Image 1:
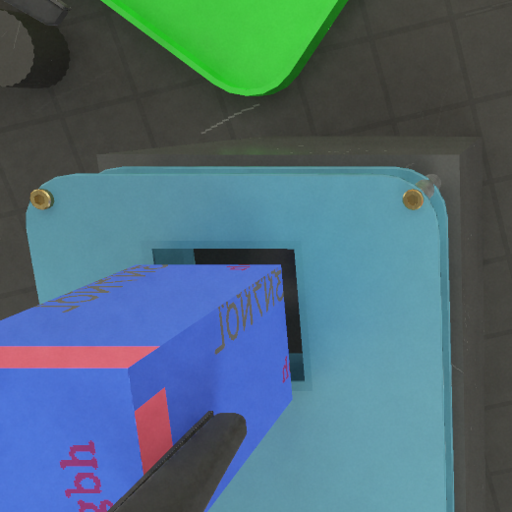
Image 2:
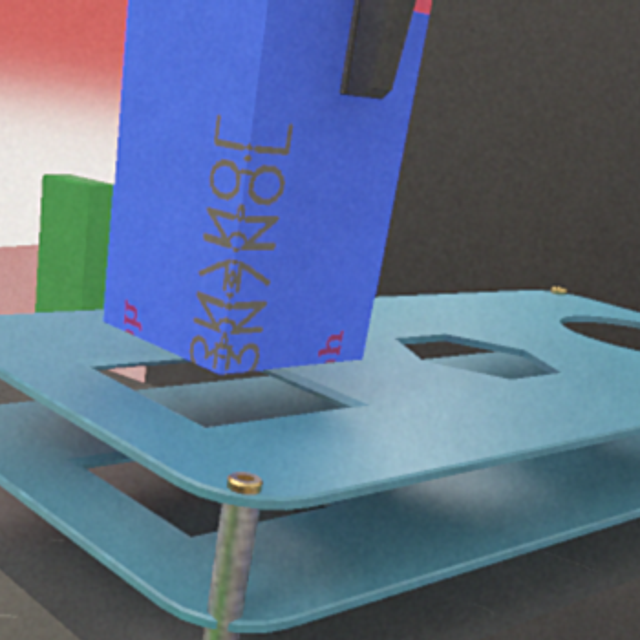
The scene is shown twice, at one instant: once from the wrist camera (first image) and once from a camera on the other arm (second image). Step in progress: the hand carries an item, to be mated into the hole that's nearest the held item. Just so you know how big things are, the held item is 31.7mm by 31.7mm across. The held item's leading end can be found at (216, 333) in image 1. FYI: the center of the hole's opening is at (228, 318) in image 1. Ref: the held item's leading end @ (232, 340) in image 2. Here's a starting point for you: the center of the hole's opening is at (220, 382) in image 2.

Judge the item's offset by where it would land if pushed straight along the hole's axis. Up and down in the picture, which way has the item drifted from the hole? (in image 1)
Down
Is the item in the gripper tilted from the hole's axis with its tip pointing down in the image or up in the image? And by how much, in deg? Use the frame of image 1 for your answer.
0.1 degrees down
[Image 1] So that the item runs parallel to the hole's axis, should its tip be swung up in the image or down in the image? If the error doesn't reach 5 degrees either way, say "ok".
ok
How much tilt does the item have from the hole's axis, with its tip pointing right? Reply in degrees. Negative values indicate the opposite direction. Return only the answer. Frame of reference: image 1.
-0.4
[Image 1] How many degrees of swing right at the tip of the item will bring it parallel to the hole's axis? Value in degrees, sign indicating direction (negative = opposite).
+0.4
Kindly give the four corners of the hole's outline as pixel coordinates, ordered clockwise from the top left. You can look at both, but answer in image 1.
(149, 249), (293, 249), (303, 383), (167, 382)
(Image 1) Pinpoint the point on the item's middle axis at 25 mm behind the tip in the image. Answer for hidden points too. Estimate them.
(159, 377)
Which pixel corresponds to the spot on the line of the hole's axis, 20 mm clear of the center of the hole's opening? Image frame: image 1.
(188, 347)
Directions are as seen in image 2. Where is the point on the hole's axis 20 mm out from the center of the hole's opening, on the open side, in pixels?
(236, 264)
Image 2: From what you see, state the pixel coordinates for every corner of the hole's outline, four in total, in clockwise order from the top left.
(89, 362), (231, 350), (353, 402), (206, 422)
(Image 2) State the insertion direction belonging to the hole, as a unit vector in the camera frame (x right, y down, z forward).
[-0.12, 0.89, 0.43]
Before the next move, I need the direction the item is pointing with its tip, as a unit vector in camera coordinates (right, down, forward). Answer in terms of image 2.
[-0.12, 0.90, 0.43]
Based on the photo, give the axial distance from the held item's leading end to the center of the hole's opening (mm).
7
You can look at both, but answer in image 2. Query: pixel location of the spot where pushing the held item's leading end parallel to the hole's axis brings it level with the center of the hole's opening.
(226, 381)
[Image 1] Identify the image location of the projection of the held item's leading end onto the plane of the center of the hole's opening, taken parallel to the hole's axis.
(229, 323)
